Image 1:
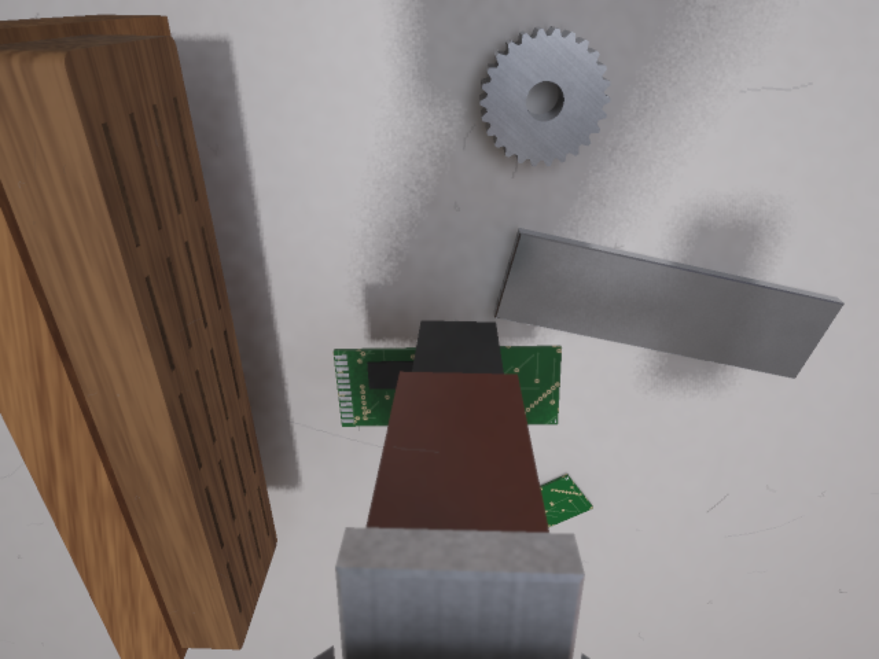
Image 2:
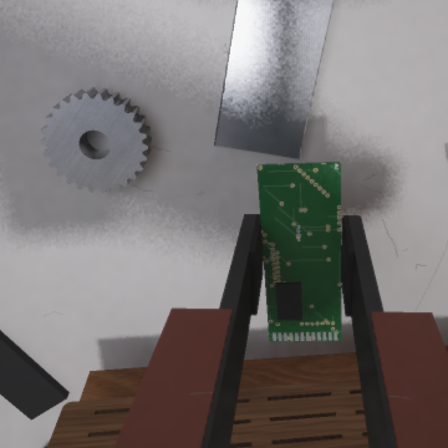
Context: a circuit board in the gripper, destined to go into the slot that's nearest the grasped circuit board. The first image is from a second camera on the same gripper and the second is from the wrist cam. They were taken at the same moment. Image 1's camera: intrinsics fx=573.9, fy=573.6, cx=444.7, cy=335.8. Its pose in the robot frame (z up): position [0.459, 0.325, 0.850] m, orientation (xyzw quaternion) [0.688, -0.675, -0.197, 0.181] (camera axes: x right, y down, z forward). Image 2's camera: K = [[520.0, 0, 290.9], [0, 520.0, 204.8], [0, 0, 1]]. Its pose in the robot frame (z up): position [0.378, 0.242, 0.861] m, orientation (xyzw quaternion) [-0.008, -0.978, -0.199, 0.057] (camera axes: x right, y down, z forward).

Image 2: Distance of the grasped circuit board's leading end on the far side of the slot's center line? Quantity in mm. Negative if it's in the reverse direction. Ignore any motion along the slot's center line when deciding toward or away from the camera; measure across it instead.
0.1
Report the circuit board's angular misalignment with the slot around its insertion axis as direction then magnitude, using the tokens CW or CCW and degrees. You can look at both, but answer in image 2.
CW 8.0
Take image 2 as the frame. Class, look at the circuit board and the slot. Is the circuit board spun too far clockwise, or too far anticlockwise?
clockwise
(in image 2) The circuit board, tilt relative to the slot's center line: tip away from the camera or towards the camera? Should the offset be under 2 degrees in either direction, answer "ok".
ok
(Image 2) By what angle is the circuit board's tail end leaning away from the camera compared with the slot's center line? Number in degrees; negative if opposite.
-0.4
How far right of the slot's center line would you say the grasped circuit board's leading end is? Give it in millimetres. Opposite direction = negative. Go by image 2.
0.1
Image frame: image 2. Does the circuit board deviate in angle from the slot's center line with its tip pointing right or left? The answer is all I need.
Right
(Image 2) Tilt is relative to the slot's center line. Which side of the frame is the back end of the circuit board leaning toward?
Left
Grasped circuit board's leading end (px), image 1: [337, 388]
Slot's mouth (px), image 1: [219, 385]
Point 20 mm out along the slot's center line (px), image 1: [285, 387]
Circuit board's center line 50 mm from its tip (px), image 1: [502, 386]
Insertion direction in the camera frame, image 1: [-1.00, -0.02, 0.02]
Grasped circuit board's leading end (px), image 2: [305, 340]
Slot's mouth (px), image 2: [303, 416]
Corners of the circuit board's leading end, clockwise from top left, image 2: [269, 339], [341, 338], [341, 340], [269, 342]
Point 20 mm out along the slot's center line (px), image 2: [304, 375]
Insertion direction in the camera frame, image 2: [-0.01, 0.92, 0.39]
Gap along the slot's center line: 36.2 mm
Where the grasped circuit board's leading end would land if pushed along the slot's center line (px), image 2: [303, 416]
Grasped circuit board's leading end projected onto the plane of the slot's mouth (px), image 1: [220, 385]
